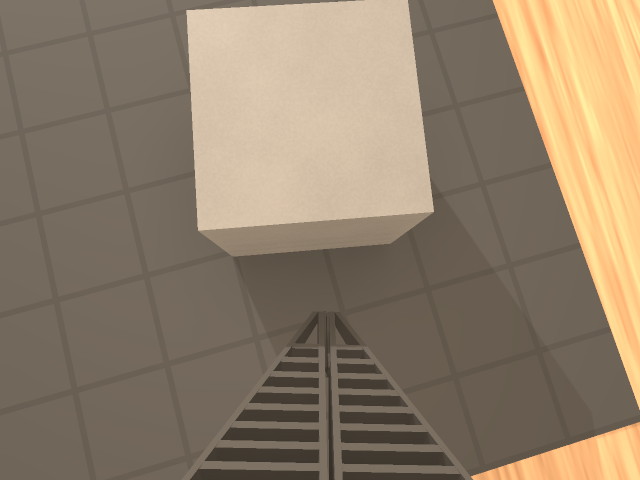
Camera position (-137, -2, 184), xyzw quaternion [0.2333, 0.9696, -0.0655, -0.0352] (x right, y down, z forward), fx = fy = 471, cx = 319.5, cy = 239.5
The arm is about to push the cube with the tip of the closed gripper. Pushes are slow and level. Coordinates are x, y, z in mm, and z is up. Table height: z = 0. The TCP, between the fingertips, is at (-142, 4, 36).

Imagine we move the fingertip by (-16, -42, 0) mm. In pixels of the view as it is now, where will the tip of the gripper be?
(311, 176)

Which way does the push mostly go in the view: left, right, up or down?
up

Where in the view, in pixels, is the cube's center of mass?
(306, 147)

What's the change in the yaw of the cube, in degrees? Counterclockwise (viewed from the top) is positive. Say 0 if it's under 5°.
0
